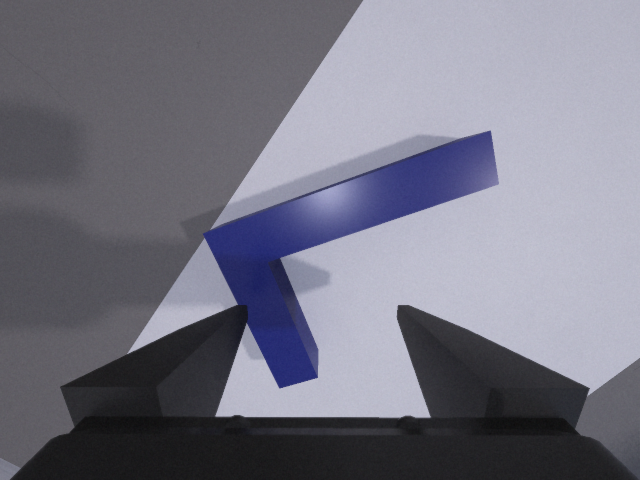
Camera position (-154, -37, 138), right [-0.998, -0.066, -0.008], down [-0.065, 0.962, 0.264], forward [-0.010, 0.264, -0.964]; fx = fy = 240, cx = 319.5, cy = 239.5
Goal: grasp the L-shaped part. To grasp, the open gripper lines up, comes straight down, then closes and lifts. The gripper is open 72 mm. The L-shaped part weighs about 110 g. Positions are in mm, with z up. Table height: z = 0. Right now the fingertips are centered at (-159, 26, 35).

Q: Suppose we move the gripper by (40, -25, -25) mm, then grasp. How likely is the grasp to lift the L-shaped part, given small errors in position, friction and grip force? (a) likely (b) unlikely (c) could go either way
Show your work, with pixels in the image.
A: Open fingertips: (188, 242) and (317, 241)
Their height above the table: 10 mm
Way in: a finger hits the L-shaped part at (323, 243).
Answer: b

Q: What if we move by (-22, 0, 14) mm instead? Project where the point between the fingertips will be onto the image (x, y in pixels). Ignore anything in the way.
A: (373, 333)
